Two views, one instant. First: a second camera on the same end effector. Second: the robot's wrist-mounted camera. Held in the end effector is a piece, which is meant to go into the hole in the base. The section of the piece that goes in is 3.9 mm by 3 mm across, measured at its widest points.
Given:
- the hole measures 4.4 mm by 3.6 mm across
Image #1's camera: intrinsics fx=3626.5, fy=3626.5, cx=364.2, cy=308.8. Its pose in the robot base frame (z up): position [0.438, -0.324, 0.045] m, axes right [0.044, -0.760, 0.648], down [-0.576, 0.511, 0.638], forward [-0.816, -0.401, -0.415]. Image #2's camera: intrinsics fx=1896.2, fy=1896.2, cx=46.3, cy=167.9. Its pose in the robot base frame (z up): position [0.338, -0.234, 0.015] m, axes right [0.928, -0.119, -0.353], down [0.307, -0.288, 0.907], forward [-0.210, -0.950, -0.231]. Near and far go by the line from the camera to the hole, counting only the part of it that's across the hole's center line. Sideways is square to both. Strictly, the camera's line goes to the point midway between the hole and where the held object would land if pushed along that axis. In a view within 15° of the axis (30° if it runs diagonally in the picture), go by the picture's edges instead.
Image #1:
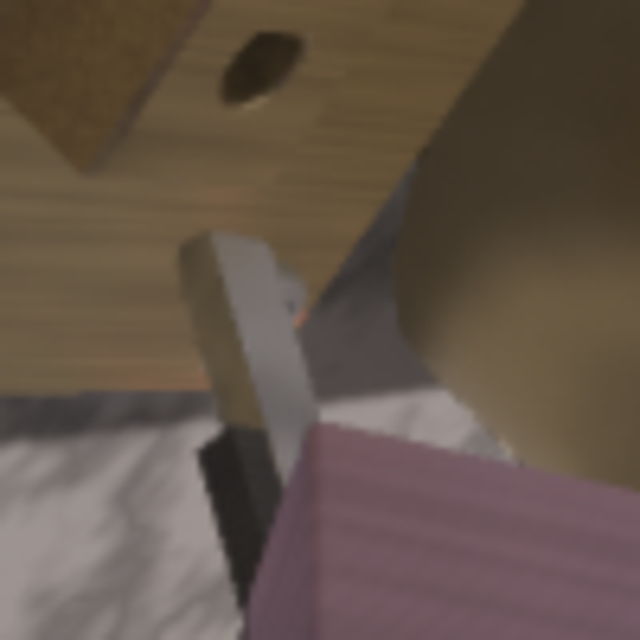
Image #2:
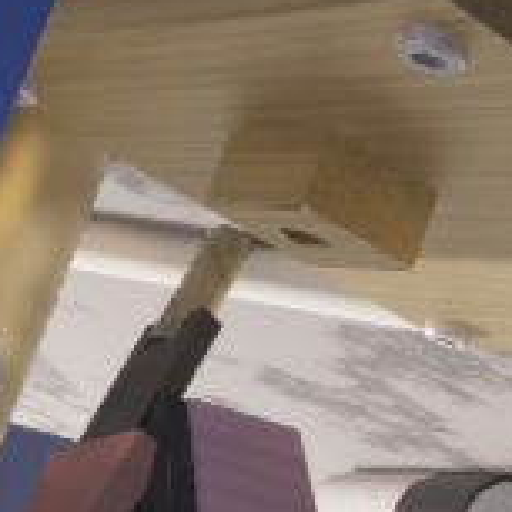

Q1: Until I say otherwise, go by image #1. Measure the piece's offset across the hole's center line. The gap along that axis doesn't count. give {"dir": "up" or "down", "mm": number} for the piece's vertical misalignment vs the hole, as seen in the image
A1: {"dir": "down", "mm": 6.4}
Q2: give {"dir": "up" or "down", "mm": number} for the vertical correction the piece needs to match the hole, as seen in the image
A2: {"dir": "up", "mm": 6.4}
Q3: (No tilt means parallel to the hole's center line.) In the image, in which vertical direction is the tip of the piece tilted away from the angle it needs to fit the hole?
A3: Up
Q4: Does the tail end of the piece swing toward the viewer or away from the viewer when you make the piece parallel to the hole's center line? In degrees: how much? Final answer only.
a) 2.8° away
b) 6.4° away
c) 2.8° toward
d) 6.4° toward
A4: b
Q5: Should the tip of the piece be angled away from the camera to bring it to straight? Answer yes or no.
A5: no
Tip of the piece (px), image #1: [220, 249]
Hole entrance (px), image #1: [265, 64]
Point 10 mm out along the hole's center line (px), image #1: [433, 224]
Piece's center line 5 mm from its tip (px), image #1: [252, 357]
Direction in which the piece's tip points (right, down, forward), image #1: [-0.26, -0.85, 0.46]
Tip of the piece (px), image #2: [232, 241]
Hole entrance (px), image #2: [305, 240]
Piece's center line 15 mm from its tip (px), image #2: [151, 382]
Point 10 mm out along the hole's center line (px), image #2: [264, 355]
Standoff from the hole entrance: 3.1 mm
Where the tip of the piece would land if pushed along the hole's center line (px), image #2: [245, 205]
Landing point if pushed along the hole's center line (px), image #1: [171, 199]
